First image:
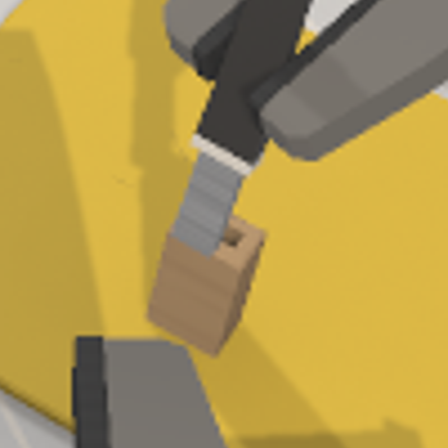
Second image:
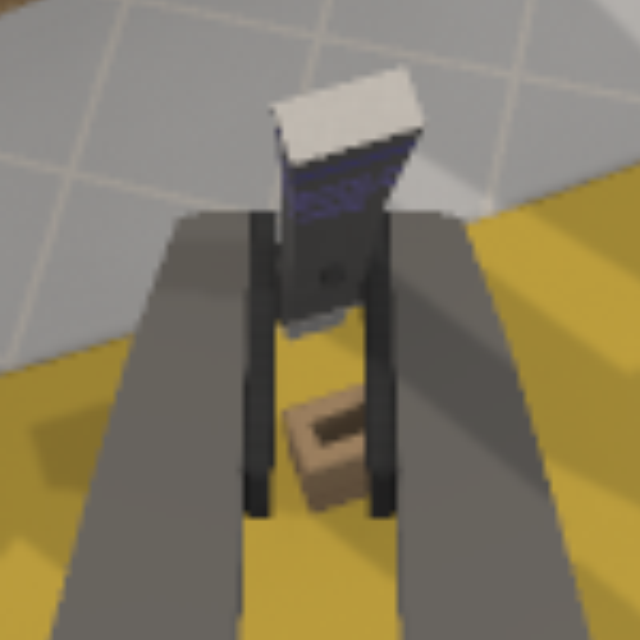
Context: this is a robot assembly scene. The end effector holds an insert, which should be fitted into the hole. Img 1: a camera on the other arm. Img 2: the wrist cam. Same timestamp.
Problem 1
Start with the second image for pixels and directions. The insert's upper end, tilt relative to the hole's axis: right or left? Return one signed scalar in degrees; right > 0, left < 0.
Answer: 2

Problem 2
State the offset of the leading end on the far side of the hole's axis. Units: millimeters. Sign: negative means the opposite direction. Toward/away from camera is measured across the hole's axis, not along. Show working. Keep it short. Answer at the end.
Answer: The second image: leading end at (311, 322), hole at (343, 424)
The first image: leading end at (194, 242), hole at (218, 229)
Let g be the gap along the axis, d the offset away from the second image's camera, and s the offset to the right in the second image
s ≈ -2.5 mm
In the second image it looks 9.9 mm out along the axis: 0.26 g + 0.97 d + 0.03 s = 9.9
In the first image it looks -2.3 mm out along the axis: 0.63 g - 0.67 d + 0.4 s = -2.3
Solving: g = 6.9 mm, d = 8.4 mm
Final answer: 8.4

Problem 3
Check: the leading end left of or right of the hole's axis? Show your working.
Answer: Leading end at (311, 322), hole at (343, 424)
Gap along the axis ≈ 7.0 mm
Pushed straight in, it lands at (313, 344)
Its miss has a component of 25.4 px left
Scale that way ≈ 10.3 px/mm
Offset = 25.4 / 10.3 = 2.5 mm
Final answer: left

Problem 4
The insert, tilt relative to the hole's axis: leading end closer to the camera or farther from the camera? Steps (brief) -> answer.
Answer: If it were straight, the insert would be seen about 18° from end-on
It's seen about 8° from end-on
Its upper end leans 18 - 8 = 10° closer to the camera, so its leading end points farther from the camera
Final answer: farther

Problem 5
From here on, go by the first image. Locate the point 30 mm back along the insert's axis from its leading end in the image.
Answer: (263, 47)

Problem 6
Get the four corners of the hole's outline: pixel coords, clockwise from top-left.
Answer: (202, 210), (245, 233), (234, 248), (191, 225)

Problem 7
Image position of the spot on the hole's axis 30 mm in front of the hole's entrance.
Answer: (264, 66)

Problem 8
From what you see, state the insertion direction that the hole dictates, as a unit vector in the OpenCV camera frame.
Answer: [-0.09, 0.73, 0.68]

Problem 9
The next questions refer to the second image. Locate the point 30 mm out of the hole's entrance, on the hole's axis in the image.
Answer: (340, 331)

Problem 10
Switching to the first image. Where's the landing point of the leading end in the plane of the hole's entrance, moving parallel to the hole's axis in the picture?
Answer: (185, 277)

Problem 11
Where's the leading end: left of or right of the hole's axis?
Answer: left
